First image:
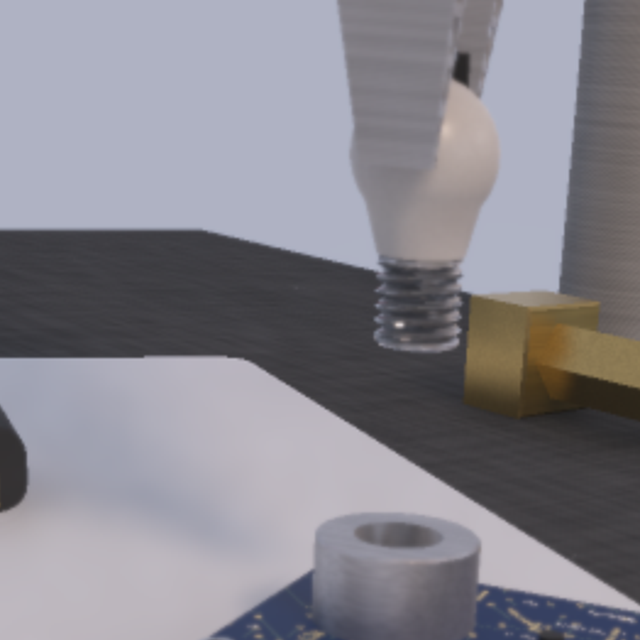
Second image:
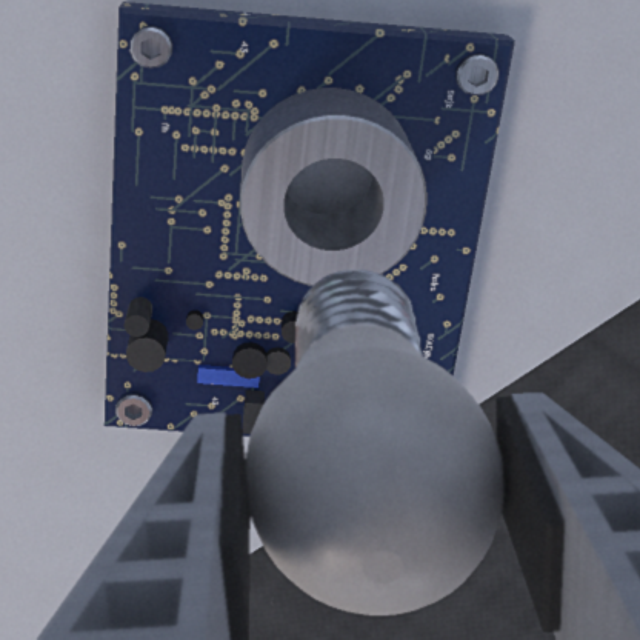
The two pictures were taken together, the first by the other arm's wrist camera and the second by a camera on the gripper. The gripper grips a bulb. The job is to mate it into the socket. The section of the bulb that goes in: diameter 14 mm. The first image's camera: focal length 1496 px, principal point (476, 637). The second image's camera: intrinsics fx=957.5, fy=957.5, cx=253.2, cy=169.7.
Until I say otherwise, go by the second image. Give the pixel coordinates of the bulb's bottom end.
(354, 318)

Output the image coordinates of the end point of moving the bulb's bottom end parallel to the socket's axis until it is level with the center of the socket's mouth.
(334, 212)

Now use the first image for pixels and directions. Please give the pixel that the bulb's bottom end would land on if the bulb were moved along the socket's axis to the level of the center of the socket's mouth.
(405, 535)

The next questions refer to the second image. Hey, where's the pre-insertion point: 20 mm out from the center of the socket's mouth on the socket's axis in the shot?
(344, 265)

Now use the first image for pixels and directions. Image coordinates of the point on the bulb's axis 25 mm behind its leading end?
(424, 180)

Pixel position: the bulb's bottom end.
(417, 343)

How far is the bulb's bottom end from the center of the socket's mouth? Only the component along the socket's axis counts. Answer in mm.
32.1 mm

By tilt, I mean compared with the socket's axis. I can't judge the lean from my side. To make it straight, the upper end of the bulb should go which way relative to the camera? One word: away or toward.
away

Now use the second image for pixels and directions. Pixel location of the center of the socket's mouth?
(333, 205)

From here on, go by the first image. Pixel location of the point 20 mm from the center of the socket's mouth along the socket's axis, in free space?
(405, 417)

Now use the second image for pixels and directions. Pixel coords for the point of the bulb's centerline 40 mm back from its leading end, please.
(382, 565)

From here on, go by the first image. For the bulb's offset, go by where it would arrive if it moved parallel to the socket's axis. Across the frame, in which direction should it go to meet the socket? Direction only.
left

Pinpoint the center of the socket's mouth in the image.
(398, 534)

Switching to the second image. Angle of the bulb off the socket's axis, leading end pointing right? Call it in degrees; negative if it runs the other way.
2

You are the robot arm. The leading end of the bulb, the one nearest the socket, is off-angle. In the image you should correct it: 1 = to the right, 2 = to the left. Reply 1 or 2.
2

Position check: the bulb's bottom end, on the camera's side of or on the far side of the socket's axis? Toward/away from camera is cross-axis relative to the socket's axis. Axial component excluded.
Far side
